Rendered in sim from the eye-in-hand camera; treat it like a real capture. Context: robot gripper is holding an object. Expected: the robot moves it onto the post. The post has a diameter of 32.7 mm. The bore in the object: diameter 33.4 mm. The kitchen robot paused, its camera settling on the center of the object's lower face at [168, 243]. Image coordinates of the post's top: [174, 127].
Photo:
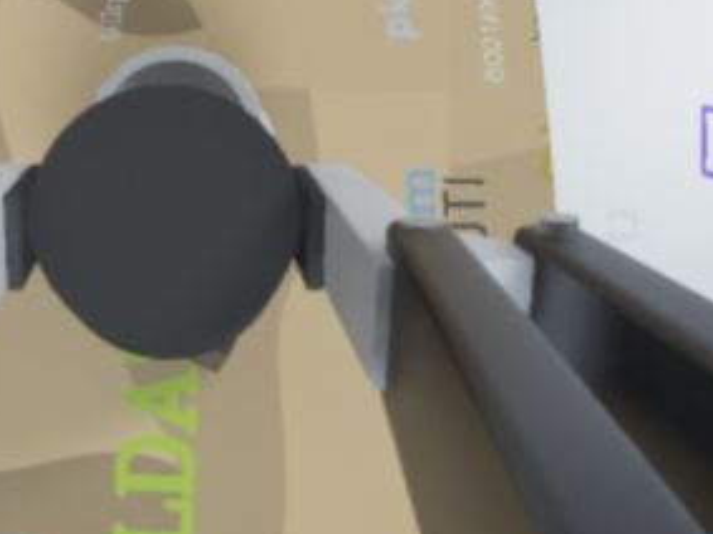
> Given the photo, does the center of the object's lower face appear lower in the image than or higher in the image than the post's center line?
lower
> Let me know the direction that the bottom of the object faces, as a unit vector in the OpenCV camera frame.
[0.01, 0.34, 0.94]
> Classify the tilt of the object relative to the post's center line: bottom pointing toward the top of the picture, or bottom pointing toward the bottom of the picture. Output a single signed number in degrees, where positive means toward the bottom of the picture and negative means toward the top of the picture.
0
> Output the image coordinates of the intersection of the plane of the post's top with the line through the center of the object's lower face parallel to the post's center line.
[169, 258]
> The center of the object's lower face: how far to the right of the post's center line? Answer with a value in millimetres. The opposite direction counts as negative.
-0.9
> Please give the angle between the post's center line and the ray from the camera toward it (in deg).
18
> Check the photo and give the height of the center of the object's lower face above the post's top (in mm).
13.7
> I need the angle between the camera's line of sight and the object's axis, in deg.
11
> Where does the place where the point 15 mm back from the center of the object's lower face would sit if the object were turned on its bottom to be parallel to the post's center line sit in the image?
[166, 224]
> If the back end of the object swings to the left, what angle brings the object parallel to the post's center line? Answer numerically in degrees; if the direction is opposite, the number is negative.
0
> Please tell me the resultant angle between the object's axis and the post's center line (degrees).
1
